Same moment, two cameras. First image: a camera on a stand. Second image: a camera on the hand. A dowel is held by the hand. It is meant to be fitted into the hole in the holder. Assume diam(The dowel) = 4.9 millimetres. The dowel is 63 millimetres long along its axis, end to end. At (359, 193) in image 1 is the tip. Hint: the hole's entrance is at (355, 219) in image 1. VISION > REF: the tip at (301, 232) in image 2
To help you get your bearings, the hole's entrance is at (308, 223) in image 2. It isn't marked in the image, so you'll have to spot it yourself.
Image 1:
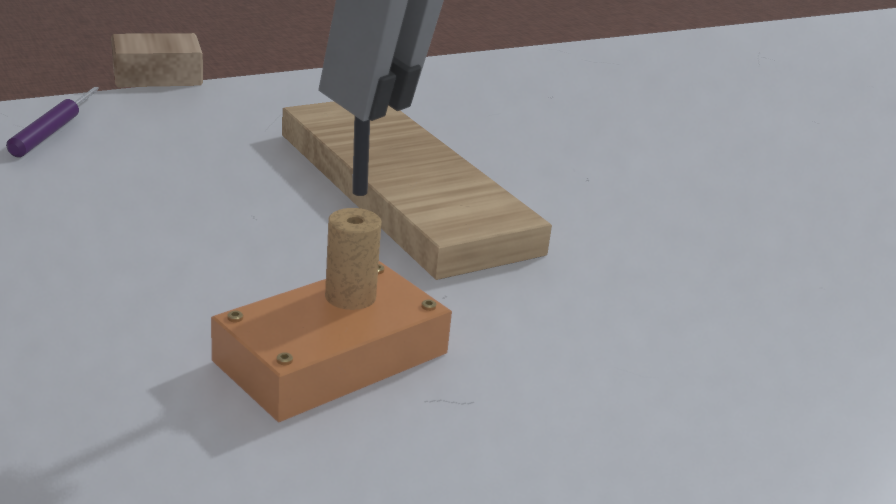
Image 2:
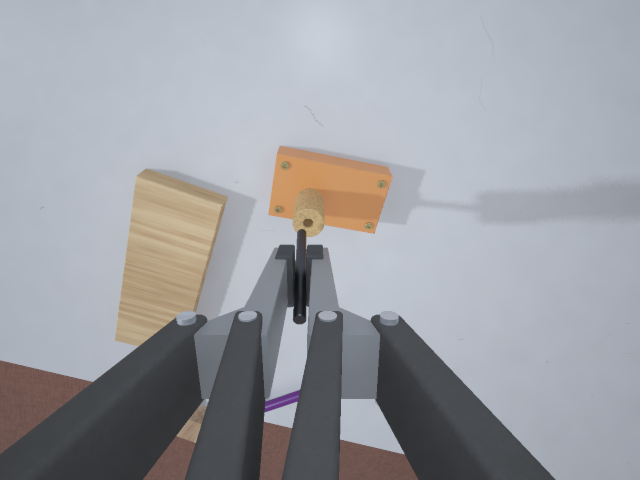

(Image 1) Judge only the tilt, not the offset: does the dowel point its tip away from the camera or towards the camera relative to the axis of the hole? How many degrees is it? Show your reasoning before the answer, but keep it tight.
If it were straight, the dowel would be seen about 64° from end-on
It's seen about 63° from end-on
Its tail end leans 64 - 63 = 1° towards the camera, so its tip points away from the camera
=> Away, 1°

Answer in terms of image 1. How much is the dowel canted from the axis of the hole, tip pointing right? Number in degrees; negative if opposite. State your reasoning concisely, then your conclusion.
Tip at (359, 193)
20 mm back along its center line: (361, 135)
If it were straight, that would be at (363, 134)
The difference has a component of 1.5 px left
At about 3.27 px/mm, that's 1.5 / 3.27 = 0.5 mm
Its tail end leans asin(0.5 / 20) = 1° that way, so its tip points right
=> +1

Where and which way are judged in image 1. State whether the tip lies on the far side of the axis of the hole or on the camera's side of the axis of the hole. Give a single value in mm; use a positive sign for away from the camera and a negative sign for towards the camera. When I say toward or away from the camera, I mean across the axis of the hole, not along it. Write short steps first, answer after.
Image 1: tip at (359, 193), hole at (355, 219)
Image 2: tip at (301, 232), hole at (308, 223)
Let g be the gap along the axis, d the offset away from image 1's camera, and s the offset to the right in image 1
s ≈ 1.1 mm
In image 1 it looks 8.4 mm out along the axis: 0.89 g + 0.46 d = 8.4
In image 2 it looks -3.0 mm across the axis (right is positive): -0.71 d - 0.7 s = -3.0
Solving: g = 7.8 mm, d = 3.1 mm
=> +3.1

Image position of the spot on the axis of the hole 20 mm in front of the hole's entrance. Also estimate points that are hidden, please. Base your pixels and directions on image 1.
(358, 161)

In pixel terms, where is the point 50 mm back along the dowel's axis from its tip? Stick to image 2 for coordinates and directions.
(300, 296)

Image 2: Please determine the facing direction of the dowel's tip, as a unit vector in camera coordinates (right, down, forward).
[-0.03, -0.51, 0.86]

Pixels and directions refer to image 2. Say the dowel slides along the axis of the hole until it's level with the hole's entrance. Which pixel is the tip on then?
(302, 225)

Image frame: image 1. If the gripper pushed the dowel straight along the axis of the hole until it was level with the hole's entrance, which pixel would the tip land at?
(358, 214)

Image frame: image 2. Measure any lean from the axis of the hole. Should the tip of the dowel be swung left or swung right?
It should be swung right.

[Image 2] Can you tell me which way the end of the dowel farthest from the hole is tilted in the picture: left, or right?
Right

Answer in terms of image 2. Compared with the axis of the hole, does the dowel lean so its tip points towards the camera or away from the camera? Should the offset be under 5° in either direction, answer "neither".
neither

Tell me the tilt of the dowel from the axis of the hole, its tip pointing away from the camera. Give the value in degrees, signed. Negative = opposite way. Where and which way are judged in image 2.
0

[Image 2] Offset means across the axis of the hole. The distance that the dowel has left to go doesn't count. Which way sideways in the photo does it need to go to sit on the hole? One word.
right

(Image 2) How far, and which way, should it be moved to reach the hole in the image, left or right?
3.0 mm right

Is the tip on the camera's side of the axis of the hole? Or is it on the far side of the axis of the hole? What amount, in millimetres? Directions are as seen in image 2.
Far side, 1.5 mm

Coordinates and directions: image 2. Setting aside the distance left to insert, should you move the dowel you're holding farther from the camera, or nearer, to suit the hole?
Nearer
